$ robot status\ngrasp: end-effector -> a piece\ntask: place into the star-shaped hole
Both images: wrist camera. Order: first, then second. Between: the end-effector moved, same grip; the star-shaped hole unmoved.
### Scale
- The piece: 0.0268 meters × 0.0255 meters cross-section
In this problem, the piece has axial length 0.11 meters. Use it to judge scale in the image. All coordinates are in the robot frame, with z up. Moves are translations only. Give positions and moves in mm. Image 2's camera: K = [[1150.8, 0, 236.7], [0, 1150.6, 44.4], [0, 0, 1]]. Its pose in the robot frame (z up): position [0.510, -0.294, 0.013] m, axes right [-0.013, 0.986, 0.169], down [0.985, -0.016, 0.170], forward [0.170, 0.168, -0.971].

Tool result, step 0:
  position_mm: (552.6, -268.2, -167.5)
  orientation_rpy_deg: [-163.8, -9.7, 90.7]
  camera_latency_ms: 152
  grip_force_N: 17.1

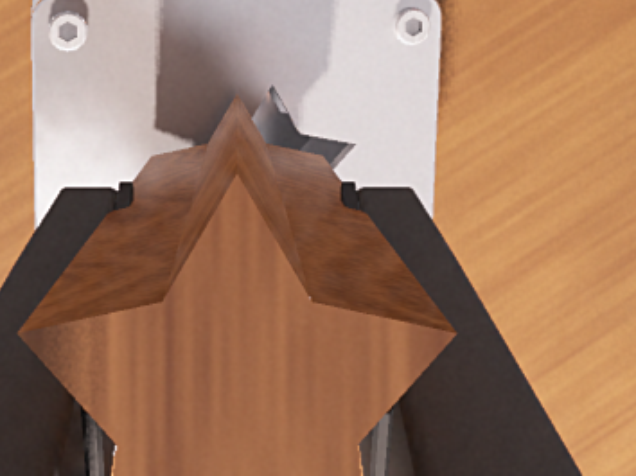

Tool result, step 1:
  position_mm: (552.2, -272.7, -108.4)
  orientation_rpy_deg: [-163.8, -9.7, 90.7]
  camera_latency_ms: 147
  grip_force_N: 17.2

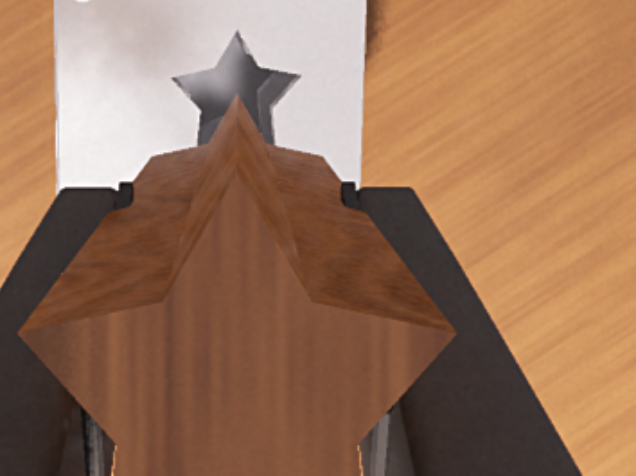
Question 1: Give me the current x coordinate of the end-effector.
552.2 mm
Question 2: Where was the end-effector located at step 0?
(552.6, -268.2, -167.5)
